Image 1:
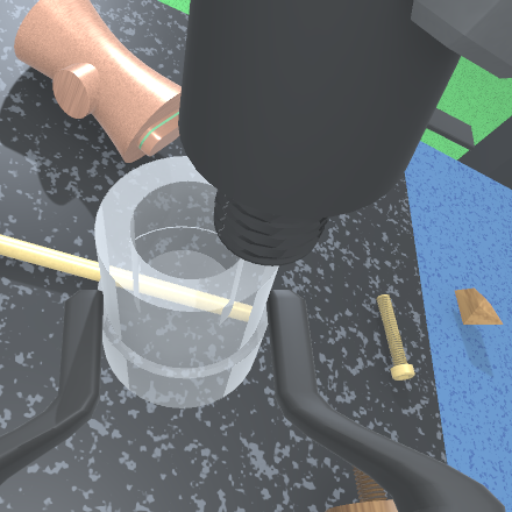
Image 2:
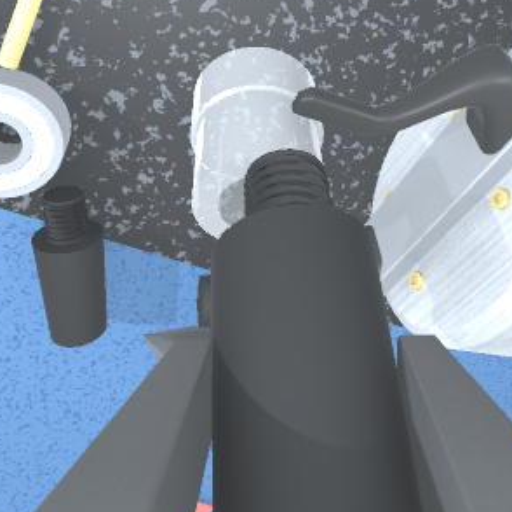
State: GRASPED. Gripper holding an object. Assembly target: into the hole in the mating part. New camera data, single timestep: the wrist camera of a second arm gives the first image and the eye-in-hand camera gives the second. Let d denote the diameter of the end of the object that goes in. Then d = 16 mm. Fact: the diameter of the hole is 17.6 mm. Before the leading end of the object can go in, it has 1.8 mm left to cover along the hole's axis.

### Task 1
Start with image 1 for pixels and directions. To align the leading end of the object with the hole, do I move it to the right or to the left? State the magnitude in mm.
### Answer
left, 11 mm
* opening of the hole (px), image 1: (190, 227)
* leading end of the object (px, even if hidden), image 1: (266, 222)
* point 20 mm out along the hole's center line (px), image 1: (199, 124)
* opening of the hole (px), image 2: (261, 205)
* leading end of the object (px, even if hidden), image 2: (285, 177)
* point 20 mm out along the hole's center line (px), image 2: (265, 291)
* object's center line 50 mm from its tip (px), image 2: (314, 472)
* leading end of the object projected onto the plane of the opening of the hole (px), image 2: (285, 170)
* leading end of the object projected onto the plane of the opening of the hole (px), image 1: (264, 229)
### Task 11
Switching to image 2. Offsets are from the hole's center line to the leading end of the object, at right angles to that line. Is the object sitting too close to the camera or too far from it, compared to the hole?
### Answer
Too close
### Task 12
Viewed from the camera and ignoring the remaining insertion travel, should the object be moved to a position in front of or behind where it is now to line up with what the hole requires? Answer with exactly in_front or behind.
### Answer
behind
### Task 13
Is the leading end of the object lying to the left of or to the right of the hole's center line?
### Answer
right
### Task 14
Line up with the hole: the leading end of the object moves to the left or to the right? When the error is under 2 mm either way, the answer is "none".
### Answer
left
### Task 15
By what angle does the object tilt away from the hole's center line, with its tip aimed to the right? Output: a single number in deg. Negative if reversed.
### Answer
0.0
